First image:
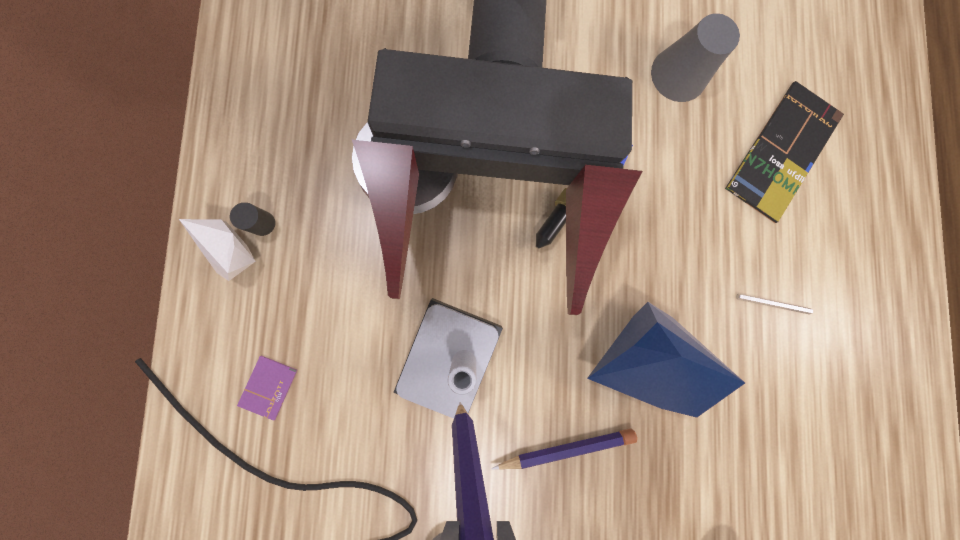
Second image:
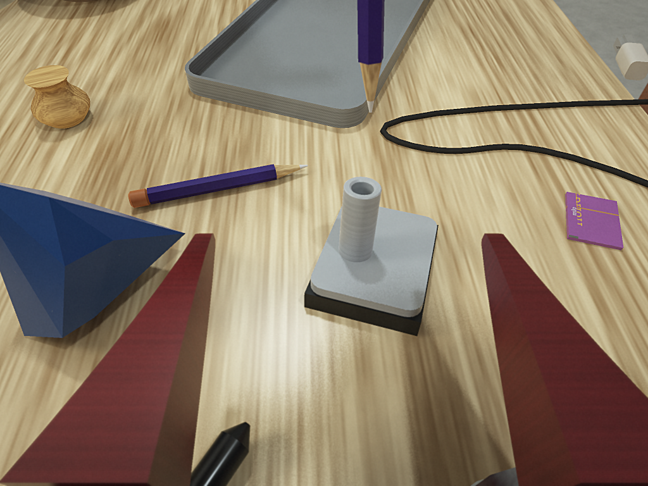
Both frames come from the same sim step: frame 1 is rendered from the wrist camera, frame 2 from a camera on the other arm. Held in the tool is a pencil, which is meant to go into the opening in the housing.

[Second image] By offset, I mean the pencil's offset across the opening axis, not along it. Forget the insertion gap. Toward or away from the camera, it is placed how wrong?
Too much toward the camera
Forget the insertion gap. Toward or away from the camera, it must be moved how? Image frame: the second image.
Away from the camera
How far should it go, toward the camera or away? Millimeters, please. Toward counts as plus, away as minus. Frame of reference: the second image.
-1.1 mm
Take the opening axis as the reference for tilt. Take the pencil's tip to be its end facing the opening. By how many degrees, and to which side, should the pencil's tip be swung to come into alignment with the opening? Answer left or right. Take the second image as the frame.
6 degrees, left
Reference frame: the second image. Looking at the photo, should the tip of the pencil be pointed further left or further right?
It should be pointed further left.
